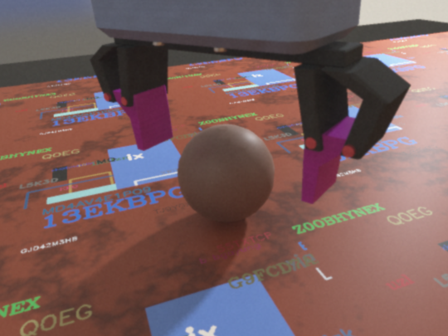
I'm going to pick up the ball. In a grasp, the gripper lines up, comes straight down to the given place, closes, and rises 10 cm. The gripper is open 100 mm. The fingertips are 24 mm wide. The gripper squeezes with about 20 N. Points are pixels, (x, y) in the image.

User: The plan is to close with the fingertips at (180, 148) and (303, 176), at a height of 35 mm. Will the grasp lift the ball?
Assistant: Yes.
